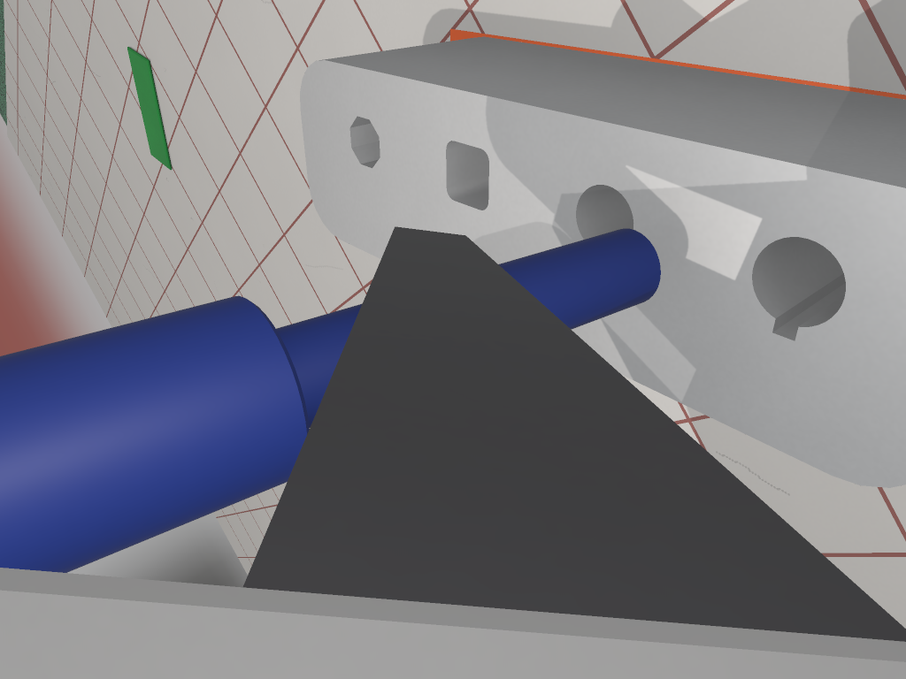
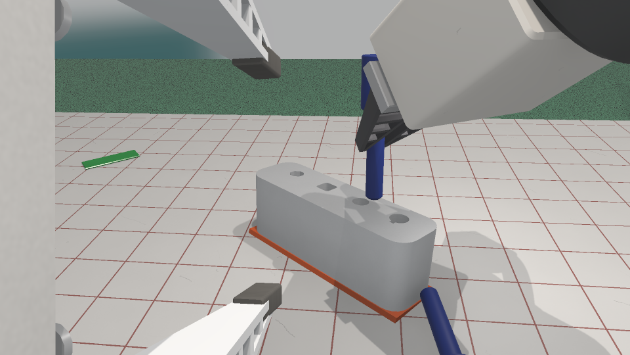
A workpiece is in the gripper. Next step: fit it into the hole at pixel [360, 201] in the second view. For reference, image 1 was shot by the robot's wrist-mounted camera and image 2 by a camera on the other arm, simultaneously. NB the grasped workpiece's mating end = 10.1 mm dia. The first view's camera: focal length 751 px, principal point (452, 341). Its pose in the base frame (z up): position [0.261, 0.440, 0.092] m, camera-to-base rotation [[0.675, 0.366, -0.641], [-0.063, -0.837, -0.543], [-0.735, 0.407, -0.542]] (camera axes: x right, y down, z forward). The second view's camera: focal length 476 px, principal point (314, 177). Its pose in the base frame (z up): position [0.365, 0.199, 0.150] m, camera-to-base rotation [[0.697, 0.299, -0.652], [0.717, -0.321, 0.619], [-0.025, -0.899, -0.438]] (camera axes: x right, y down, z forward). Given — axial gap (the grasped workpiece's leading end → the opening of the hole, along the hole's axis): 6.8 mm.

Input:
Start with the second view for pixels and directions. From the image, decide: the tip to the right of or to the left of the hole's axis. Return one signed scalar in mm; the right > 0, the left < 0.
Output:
+8
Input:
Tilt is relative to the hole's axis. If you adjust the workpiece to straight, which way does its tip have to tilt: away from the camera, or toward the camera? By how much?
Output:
Away from the camera, 4.8 degrees
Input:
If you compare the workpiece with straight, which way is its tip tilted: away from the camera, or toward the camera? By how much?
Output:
Toward the camera, 4.8 degrees
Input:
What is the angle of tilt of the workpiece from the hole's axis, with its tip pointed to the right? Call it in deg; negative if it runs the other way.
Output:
+2.8
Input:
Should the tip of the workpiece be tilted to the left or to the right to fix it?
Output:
The tip should be tilted to the left.
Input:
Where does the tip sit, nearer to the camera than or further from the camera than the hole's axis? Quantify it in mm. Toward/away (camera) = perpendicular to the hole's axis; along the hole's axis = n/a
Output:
Nearer, 8 mm
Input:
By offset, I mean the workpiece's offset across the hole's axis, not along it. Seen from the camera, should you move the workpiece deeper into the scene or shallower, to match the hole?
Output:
Deeper
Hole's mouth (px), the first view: (603, 220)
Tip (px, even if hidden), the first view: (637, 264)
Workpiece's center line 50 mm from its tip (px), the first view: (292, 378)
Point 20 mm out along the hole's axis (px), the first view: (508, 258)
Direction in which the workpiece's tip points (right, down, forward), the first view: [0.80, -0.28, 0.54]
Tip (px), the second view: (373, 197)
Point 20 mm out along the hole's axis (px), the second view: (362, 171)
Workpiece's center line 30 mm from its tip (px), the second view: (375, 148)
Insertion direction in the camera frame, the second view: [-0.03, 0.92, 0.39]
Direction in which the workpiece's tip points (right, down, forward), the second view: [0.01, 0.95, 0.31]
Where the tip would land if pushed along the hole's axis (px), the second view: (372, 208)
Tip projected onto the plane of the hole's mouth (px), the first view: (666, 250)
